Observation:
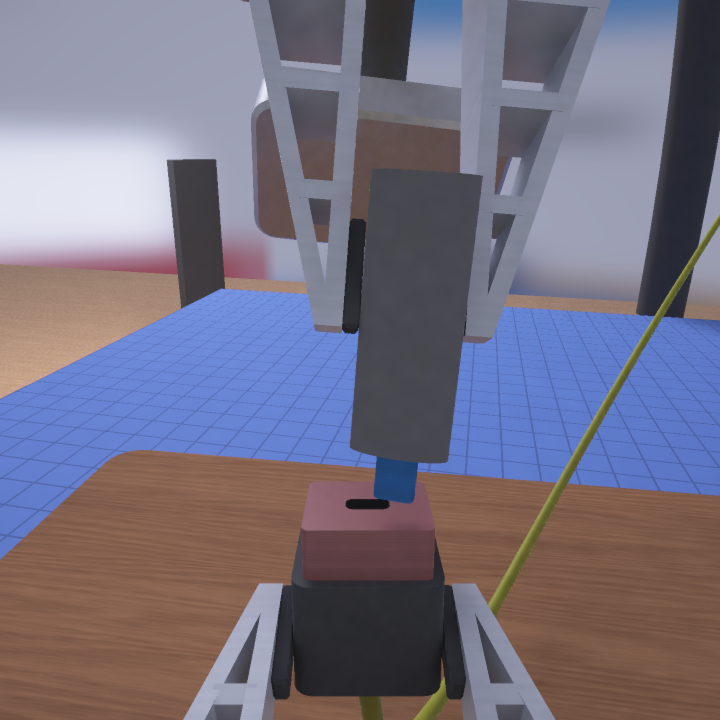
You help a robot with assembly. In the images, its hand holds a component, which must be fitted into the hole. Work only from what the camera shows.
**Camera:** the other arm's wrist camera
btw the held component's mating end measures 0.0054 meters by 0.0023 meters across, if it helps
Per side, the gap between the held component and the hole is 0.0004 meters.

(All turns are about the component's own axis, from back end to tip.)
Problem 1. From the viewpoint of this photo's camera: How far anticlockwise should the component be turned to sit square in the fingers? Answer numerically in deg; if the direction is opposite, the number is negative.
12

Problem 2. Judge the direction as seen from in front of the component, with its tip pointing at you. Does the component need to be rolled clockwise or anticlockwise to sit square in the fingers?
clockwise

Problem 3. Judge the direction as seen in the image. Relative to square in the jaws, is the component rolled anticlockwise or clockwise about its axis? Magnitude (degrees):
clockwise, 12°

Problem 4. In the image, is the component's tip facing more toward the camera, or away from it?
away
